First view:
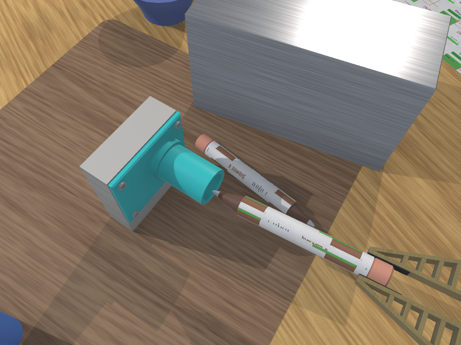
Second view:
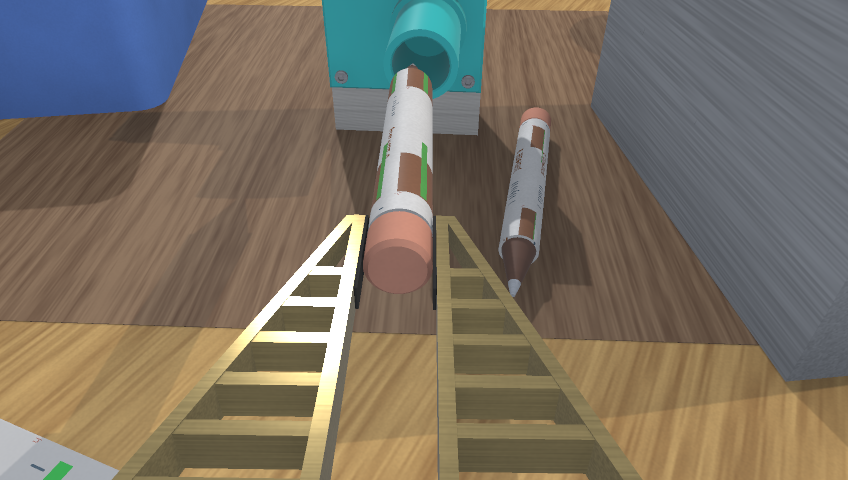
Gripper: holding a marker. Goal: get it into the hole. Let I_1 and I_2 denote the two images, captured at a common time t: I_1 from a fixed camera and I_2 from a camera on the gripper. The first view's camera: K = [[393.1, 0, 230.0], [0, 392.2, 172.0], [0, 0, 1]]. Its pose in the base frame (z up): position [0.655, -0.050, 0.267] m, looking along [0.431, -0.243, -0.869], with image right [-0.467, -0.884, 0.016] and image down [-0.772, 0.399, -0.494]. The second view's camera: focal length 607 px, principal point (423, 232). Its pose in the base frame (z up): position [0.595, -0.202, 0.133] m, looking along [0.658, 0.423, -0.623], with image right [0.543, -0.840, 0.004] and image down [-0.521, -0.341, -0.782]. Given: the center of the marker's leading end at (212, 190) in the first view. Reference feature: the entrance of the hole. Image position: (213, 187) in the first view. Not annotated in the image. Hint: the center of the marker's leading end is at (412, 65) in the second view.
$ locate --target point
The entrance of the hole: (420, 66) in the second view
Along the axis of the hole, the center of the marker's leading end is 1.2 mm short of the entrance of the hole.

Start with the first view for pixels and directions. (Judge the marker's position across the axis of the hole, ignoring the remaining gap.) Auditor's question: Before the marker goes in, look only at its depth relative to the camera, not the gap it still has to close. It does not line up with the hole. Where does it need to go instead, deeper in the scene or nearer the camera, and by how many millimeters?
Deeper in the scene, 2 mm
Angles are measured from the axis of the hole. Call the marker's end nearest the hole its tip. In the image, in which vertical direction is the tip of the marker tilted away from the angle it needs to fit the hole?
Down
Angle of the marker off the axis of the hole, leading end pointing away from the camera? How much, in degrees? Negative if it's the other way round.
2
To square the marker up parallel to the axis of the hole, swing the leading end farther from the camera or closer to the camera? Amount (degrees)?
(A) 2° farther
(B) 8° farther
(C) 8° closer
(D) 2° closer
D
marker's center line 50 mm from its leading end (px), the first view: (285, 226)
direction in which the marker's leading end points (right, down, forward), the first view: [-0.87, -0.40, 0.29]
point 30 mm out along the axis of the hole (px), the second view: (412, 107)
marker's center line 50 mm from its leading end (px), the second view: (408, 128)
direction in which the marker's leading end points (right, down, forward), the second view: [0.01, -0.57, 0.82]
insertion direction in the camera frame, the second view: [0.08, -0.62, 0.78]
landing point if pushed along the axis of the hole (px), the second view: (413, 64)
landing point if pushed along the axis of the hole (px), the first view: (210, 189)
